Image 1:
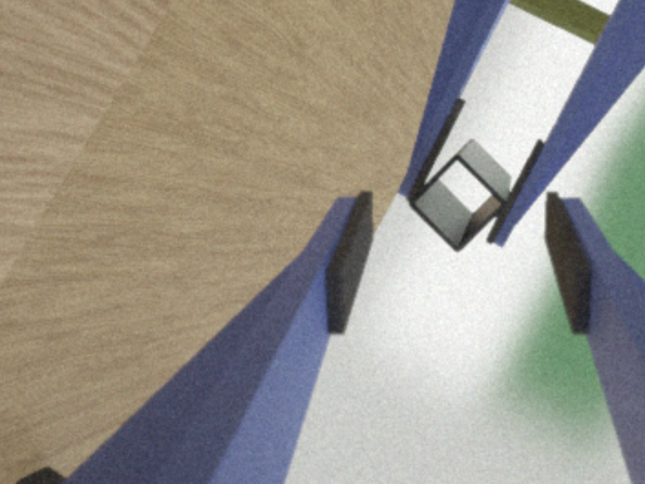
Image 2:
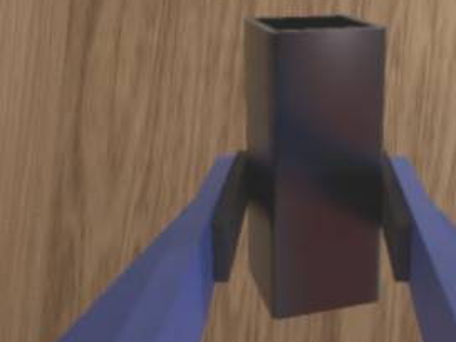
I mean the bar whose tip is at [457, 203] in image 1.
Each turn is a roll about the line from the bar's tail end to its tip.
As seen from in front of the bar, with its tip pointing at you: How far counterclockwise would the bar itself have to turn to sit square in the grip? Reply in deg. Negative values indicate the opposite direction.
17.8
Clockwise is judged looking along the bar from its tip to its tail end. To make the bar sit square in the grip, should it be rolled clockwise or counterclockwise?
Counterclockwise
